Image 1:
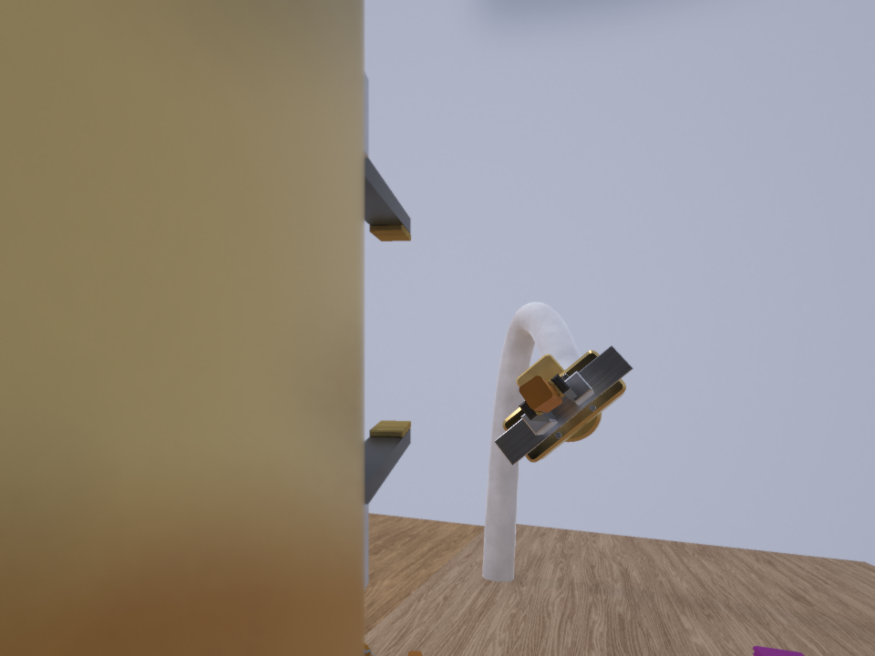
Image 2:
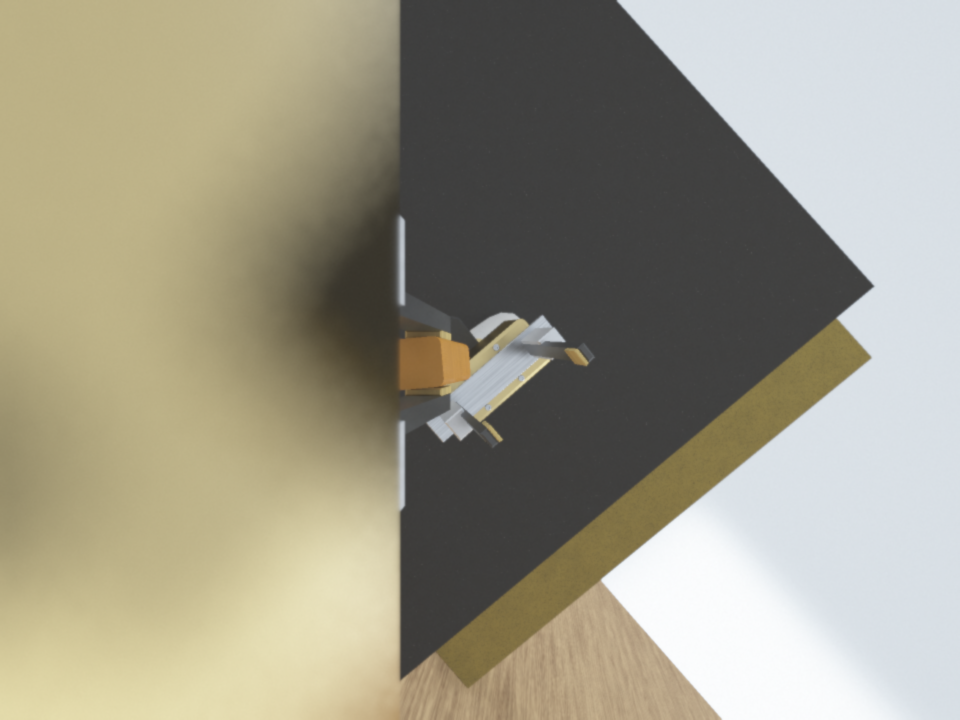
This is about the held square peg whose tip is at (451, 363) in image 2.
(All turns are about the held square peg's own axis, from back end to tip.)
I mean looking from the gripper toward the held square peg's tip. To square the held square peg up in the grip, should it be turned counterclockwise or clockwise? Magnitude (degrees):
5° clockwise
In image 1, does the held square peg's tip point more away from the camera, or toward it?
Toward
